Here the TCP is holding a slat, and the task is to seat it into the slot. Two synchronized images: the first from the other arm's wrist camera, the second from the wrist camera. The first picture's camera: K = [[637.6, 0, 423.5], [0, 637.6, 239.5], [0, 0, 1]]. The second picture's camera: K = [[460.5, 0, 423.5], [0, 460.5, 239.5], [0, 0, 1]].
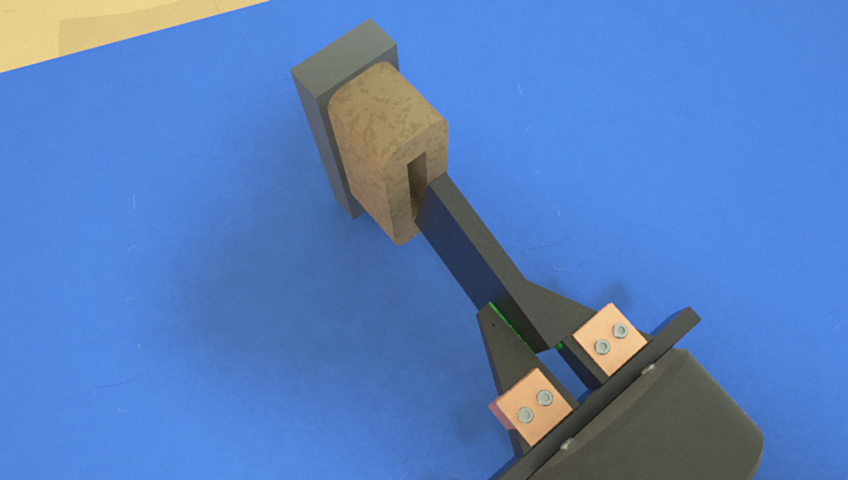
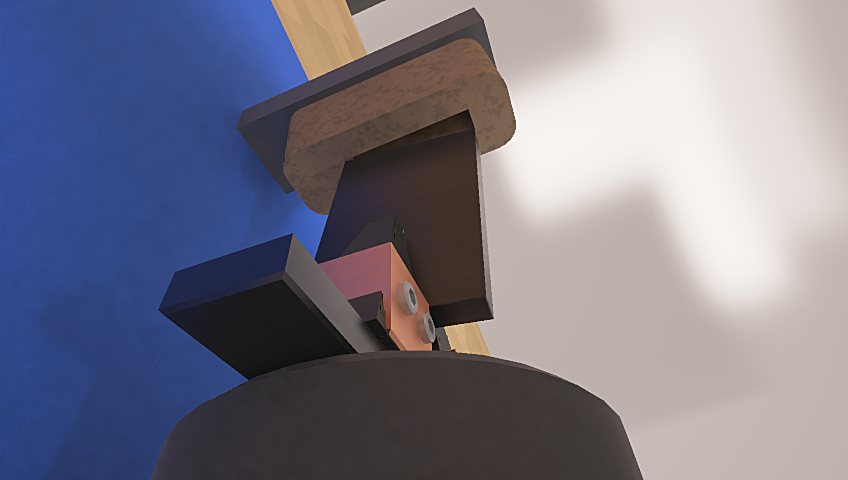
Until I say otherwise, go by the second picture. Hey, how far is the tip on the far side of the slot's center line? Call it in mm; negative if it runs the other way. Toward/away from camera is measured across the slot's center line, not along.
-0.3
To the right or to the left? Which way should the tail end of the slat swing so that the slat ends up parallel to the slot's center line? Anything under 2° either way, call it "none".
right
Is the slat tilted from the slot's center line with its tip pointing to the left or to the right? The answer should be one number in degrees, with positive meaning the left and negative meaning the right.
-11
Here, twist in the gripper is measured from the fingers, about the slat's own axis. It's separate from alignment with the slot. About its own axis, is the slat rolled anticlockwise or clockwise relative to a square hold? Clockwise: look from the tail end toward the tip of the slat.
clockwise
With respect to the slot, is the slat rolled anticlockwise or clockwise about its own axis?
clockwise
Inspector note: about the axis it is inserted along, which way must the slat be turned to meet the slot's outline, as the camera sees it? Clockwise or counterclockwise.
counterclockwise
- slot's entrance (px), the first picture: [418, 186]
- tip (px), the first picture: [428, 198]
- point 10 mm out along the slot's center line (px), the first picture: [437, 206]
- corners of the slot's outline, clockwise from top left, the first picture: [406, 164], [426, 150], [428, 205], [412, 217]
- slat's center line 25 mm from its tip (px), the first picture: [471, 257]
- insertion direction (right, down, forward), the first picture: [-0.63, -0.71, 0.31]
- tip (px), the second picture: [411, 154]
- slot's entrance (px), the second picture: [409, 145]
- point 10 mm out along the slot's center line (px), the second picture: [413, 163]
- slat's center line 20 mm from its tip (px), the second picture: [406, 195]
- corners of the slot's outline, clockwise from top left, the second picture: [343, 160], [468, 108], [475, 130], [354, 179]
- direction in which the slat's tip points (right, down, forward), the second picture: [0.05, -0.67, 0.74]
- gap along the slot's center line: 5.8 mm
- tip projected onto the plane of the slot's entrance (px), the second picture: [409, 144]
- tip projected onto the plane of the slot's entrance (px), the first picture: [417, 187]
